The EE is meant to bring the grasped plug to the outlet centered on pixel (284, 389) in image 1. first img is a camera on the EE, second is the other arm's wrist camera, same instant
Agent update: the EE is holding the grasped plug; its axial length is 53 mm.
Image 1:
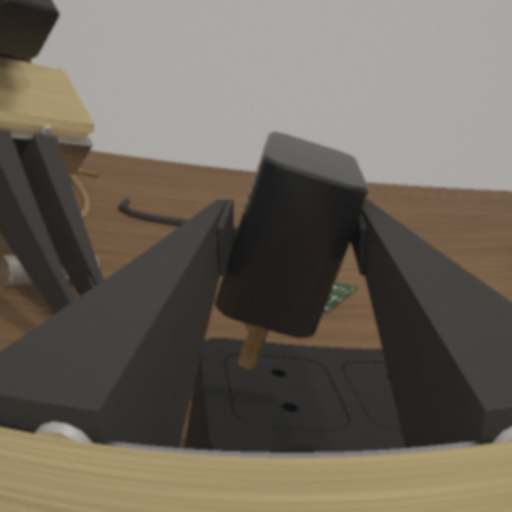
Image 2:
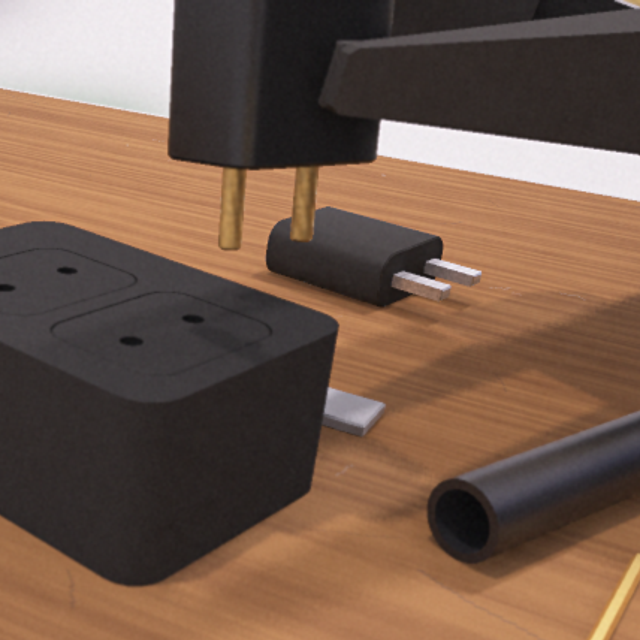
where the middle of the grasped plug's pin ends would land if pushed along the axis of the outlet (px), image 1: (237,406)
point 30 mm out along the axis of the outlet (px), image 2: (176,181)

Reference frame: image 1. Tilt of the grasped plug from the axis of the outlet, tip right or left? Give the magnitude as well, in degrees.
left, 7°

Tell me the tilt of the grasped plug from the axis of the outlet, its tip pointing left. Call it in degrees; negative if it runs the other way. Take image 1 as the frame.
7
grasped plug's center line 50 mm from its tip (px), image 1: (310,169)
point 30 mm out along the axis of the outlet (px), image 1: (304,299)

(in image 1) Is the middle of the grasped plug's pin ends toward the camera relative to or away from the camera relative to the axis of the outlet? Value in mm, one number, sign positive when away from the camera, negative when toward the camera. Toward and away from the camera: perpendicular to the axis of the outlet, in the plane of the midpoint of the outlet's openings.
-14.2

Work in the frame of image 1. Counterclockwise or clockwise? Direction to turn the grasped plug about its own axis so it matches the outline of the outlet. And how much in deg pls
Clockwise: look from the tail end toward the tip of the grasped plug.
counterclockwise, 10°

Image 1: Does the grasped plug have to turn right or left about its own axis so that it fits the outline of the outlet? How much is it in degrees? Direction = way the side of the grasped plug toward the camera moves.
right, 10°

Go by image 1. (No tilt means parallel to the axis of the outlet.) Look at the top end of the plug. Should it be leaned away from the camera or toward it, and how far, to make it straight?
Away from the camera, 2 degrees

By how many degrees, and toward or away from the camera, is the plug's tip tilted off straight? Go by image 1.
2 degrees, away from the camera.
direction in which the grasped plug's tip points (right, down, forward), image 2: [-0.03, 0.93, 0.36]
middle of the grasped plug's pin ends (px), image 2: (266,244)
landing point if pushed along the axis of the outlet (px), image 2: (253,339)
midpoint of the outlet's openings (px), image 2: (163,329)
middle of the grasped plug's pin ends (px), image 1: (249,346)
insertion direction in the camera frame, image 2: [-0.06, 0.88, 0.48]
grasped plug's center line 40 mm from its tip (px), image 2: (283,19)
